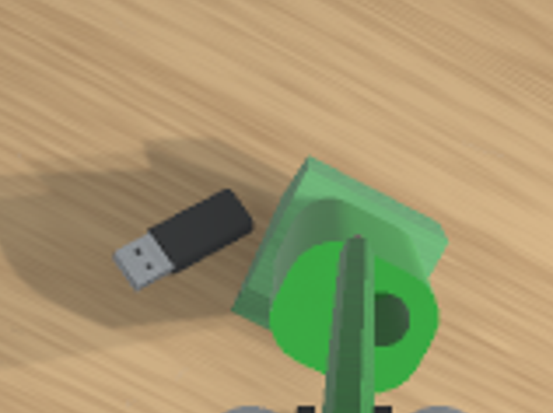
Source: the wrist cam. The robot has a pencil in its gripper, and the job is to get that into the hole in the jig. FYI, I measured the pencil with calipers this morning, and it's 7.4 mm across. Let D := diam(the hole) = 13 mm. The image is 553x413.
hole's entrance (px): (381, 319)
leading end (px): (358, 235)

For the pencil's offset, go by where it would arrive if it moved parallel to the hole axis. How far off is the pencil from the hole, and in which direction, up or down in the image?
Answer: 20 mm up

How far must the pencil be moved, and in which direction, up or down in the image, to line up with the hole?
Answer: 20 mm down

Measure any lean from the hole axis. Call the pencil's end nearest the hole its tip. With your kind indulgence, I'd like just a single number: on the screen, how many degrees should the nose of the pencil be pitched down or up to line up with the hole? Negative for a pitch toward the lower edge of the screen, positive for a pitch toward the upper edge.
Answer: -2°

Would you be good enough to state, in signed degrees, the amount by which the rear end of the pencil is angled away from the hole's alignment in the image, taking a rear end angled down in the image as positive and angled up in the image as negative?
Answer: +2°
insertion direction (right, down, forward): [-0.05, -0.36, 0.93]
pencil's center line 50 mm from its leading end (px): (354, 305)

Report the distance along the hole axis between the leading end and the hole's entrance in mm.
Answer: Hard to tell at this size: probably 0 to 22 mm. A closer look would settle it.
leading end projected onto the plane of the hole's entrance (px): (357, 233)

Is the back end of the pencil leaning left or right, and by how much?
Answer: Left, 3°
